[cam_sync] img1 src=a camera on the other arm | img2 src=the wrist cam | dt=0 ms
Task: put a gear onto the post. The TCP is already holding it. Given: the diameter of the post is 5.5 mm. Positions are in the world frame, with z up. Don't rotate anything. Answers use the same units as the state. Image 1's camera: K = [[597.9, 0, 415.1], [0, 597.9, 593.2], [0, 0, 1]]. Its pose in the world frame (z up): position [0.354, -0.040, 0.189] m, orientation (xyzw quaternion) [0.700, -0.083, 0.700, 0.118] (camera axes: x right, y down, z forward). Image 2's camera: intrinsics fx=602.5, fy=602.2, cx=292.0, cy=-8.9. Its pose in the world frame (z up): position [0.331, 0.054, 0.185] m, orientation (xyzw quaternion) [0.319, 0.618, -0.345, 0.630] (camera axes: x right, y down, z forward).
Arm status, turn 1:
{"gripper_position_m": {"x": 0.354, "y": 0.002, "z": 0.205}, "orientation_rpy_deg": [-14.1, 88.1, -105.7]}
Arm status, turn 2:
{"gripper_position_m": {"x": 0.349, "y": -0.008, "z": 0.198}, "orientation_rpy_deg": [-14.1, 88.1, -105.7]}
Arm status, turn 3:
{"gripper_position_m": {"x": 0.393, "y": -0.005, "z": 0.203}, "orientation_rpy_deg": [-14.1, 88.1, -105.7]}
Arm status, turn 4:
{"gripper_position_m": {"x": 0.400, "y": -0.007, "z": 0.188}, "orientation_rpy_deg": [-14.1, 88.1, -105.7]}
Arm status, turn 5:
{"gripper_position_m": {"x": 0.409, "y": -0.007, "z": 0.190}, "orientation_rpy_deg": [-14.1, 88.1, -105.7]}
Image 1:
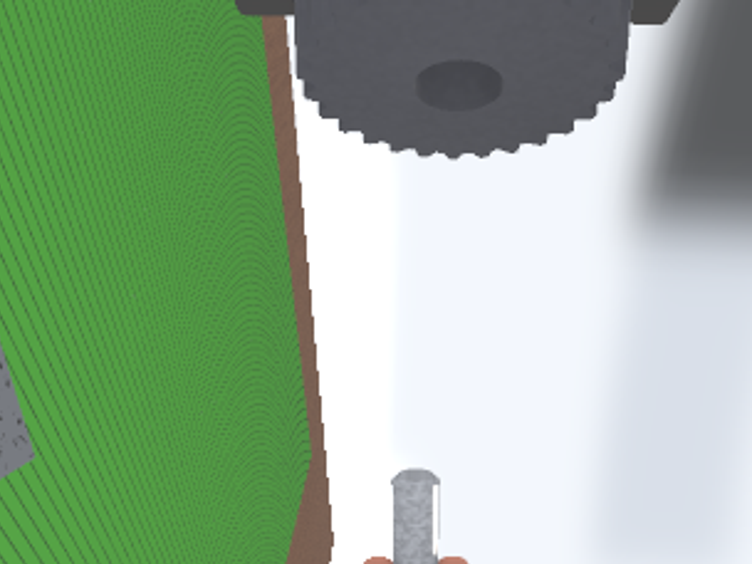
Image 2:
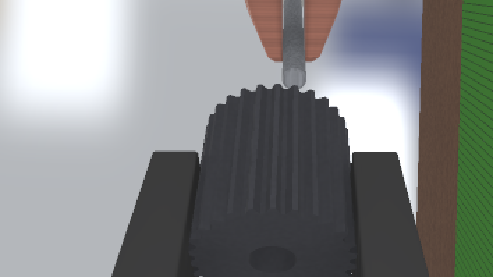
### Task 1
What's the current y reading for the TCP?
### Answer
-0.007

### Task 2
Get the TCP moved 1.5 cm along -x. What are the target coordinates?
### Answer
{"x": 0.394, "y": -0.007, "z": 0.190}

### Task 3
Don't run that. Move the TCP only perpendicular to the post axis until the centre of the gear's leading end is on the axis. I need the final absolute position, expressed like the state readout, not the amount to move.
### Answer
{"x": 0.415, "y": -0.005, "z": 0.187}
